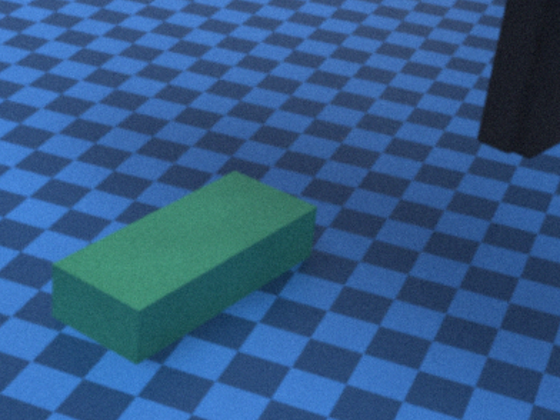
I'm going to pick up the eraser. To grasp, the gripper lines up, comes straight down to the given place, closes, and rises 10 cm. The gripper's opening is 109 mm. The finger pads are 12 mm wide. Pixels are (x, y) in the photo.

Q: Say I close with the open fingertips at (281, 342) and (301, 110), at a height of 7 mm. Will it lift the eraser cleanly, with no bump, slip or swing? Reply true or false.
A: false
